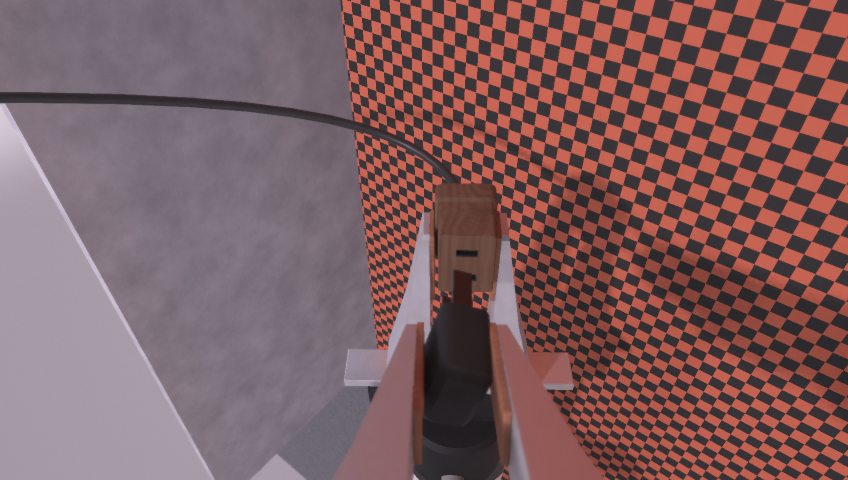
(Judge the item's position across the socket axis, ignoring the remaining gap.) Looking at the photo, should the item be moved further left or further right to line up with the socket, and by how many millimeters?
Further right, 4 mm
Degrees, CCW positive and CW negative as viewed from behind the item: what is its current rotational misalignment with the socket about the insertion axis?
-16°
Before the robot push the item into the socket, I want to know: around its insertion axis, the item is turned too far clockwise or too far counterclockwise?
Too far clockwise
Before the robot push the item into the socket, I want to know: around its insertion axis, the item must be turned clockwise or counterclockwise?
Counterclockwise
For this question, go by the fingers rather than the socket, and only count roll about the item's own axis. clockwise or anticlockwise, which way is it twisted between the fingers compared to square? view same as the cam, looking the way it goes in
clockwise
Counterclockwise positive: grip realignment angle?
+16°
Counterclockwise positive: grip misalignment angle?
-16°
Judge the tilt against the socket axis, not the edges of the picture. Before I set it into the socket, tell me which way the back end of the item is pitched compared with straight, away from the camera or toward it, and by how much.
Toward the camera by 3°
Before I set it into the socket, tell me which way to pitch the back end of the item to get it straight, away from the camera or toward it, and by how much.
Away from the camera by 3°
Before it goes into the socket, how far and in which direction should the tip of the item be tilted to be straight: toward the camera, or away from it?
3° toward the camera
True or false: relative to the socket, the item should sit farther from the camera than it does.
True
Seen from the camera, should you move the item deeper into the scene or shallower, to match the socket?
Deeper
